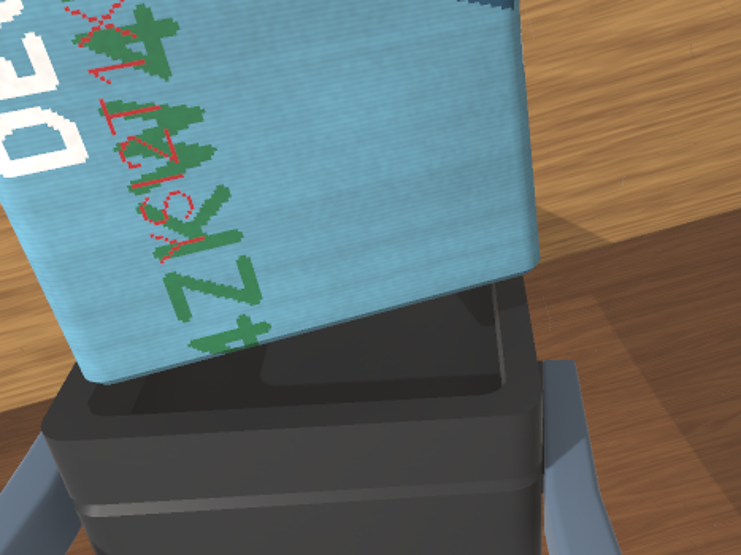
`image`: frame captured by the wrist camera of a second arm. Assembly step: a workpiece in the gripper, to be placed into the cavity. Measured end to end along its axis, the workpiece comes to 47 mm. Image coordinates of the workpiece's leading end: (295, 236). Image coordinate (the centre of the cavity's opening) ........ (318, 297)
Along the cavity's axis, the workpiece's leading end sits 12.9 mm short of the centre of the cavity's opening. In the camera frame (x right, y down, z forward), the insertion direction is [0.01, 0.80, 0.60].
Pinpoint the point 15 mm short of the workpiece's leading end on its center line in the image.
(263, 119)

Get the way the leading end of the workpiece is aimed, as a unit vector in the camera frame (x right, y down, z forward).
[0.09, 0.80, 0.60]

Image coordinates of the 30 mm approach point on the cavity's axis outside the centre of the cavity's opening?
(281, 82)

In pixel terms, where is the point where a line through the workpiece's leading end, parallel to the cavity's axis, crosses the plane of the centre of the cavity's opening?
(311, 323)

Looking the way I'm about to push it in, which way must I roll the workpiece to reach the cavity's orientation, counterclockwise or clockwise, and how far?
Clockwise, 16°.

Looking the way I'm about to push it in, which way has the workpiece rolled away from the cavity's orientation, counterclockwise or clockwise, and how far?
Counterclockwise, 16°.

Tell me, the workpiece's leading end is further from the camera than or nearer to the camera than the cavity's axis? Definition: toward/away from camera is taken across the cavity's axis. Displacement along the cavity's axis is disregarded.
nearer

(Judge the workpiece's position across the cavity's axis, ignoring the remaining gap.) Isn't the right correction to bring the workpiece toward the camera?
No

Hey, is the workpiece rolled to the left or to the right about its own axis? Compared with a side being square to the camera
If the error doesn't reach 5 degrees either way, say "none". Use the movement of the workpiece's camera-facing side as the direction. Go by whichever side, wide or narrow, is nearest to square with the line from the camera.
none

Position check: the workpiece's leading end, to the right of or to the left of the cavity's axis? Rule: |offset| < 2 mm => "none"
none

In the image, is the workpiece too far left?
Yes

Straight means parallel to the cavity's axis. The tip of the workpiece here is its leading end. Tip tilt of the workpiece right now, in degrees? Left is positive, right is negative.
-4°

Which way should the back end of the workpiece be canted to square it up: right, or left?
It should be canted right.

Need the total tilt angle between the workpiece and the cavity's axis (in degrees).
4
